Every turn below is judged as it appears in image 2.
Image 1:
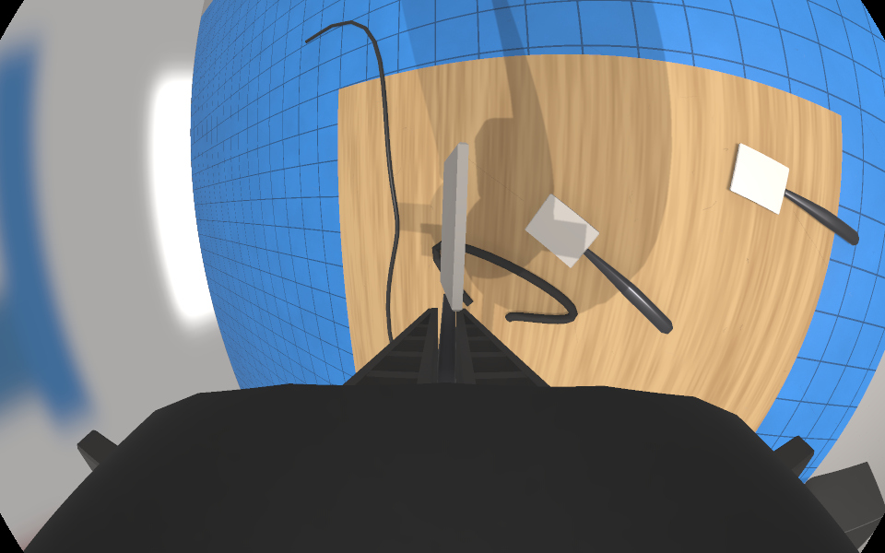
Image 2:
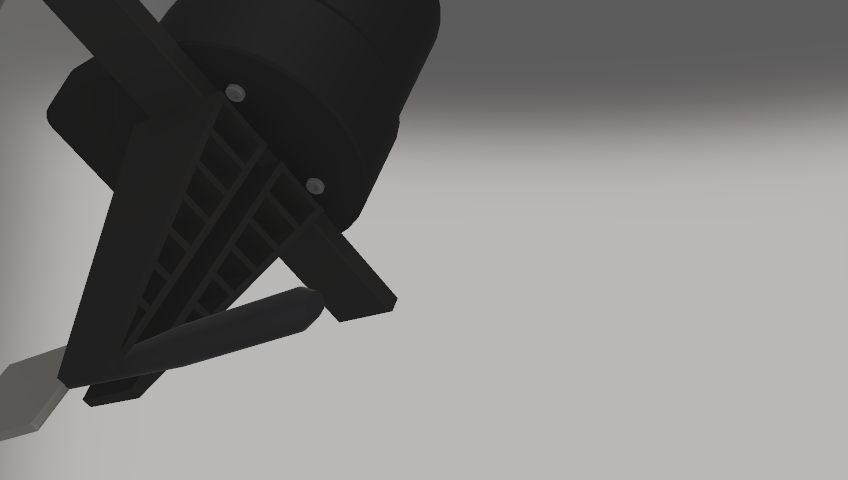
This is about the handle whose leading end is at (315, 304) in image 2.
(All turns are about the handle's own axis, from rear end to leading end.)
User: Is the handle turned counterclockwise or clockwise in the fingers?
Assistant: clockwise

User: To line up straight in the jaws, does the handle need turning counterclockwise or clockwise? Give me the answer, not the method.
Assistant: counterclockwise

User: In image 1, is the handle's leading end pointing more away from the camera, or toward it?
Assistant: away
